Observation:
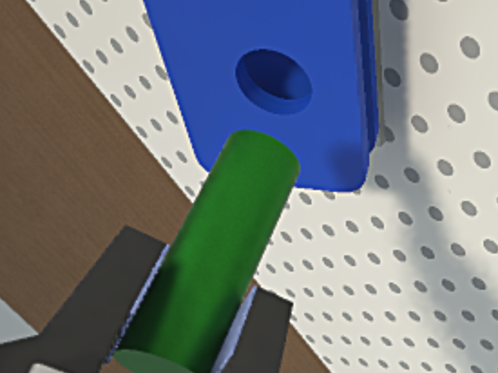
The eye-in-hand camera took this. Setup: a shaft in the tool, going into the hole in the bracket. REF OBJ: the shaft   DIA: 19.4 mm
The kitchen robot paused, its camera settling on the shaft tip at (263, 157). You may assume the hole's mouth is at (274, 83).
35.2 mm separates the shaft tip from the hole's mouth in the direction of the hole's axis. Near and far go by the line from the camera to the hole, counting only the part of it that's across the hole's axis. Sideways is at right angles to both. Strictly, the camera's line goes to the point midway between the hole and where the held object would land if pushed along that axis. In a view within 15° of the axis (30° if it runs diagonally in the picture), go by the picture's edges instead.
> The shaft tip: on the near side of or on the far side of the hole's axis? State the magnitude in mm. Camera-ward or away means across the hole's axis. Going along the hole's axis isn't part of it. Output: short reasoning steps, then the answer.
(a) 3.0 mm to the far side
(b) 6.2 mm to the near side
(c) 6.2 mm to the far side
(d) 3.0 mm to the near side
Tip at (263, 157), hole at (274, 83)
Gap along the axis ≈ 35.2 mm
Pushed straight in, it lands at (297, 76)
Its miss has a component of 16.7 px to the near side
Scale that way ≈ 2.69 px/mm
Offset = 16.7 / 2.69 = 6.2 mm
=> b
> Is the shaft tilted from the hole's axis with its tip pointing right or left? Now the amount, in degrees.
2° right
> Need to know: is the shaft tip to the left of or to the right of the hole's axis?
Right
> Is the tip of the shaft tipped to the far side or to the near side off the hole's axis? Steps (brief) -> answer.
If it were straight, the shaft would be seen about 46° from end-on
It's seen about 56° from end-on
Its tail end leans 56 - 46 = 10° to the far side, so its tip points to the near side
=> Near side
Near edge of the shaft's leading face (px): (272, 136)
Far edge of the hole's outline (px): (263, 109)
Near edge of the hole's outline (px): (285, 55)
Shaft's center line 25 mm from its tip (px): (226, 234)
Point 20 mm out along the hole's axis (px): (254, 126)
